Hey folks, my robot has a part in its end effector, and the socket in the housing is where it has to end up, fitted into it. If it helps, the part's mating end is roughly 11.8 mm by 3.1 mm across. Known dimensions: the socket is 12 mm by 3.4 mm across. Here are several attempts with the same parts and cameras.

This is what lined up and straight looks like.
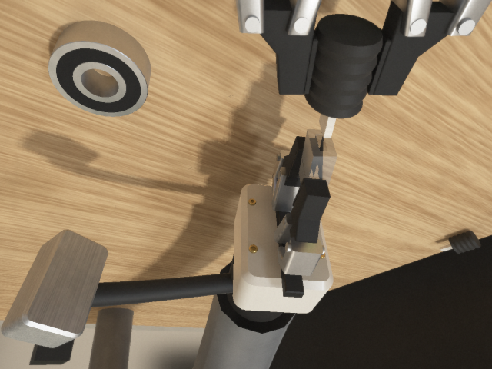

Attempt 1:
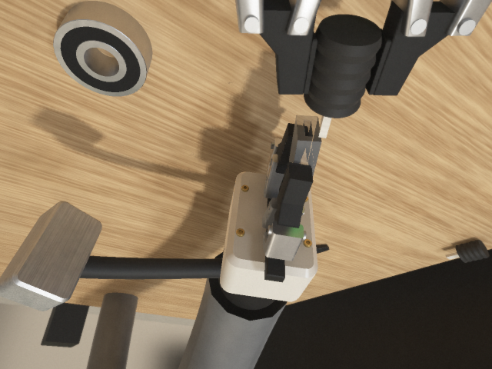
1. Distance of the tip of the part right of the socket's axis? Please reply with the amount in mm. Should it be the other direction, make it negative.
+6.5
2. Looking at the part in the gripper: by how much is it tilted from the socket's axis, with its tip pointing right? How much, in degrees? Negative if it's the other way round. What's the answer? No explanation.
-1

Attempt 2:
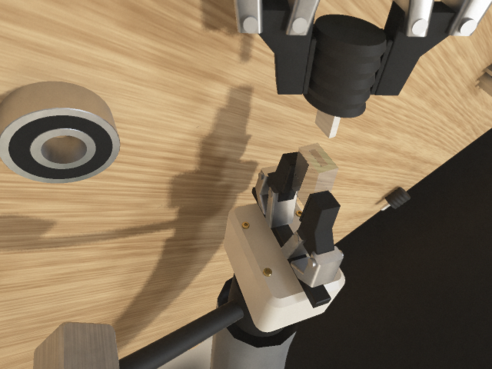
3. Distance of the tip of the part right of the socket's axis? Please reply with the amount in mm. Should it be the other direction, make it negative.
-0.1
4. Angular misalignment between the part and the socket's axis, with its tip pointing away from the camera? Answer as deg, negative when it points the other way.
0
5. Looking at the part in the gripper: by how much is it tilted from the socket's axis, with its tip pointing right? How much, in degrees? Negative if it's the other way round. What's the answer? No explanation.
0

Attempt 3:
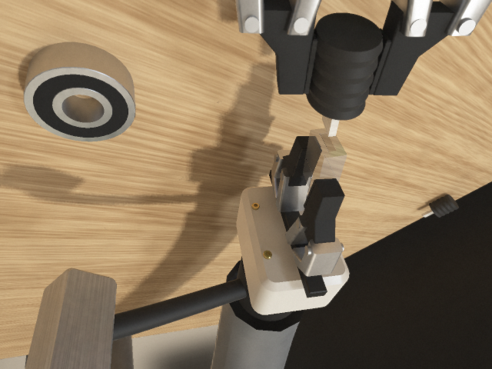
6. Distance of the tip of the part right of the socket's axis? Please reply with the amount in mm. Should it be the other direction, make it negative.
-1.2
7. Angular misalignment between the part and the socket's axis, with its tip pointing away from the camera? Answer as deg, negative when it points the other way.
+3
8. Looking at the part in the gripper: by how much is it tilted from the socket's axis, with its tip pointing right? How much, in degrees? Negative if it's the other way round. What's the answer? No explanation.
+1
